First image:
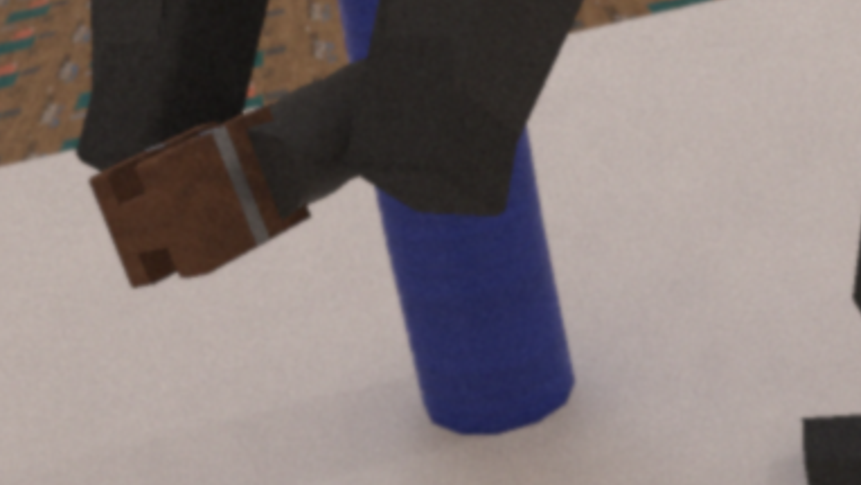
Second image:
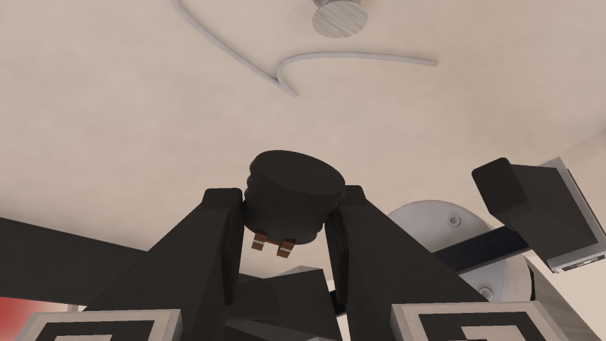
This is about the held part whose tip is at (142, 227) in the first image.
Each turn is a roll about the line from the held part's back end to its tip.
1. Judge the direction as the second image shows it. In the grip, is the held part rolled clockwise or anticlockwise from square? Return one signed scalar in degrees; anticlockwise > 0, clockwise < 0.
-15
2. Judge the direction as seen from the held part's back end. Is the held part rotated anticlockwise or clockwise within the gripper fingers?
clockwise
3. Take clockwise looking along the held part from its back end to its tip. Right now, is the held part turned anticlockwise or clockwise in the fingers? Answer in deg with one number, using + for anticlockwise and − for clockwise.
-15
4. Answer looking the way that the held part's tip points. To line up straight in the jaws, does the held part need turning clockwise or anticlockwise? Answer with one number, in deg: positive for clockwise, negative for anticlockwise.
-15
